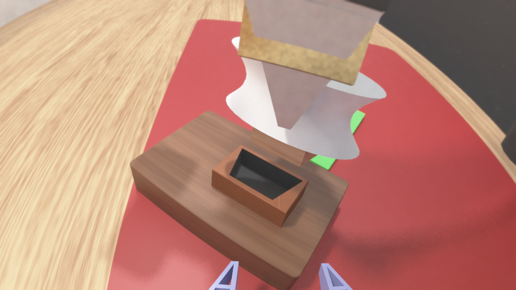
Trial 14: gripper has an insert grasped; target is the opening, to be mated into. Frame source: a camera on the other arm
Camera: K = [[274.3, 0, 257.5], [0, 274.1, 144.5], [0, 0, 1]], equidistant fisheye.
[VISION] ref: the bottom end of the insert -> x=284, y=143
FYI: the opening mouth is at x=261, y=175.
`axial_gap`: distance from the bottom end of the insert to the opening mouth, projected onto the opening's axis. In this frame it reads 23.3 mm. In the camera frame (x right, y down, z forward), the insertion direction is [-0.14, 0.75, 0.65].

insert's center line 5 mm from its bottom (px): x=287, y=134
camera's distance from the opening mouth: 12.8 cm
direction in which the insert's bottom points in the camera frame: [-0.14, 0.75, 0.64]
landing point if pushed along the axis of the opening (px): x=273, y=182

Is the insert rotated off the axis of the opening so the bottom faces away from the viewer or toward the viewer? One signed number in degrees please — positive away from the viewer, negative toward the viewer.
0

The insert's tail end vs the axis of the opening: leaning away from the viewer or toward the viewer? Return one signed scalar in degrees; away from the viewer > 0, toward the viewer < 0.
0

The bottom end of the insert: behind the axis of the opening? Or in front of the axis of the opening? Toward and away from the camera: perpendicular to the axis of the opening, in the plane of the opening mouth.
in front

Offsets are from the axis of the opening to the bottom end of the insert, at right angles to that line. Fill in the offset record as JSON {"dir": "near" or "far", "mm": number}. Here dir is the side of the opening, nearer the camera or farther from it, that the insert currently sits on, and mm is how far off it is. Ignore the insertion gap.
{"dir": "near", "mm": 2}

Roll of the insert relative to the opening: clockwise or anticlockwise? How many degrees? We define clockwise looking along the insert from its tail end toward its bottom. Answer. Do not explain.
anticlockwise, 1 degree

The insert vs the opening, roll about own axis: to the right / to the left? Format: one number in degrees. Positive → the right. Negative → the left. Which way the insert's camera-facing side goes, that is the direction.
+1
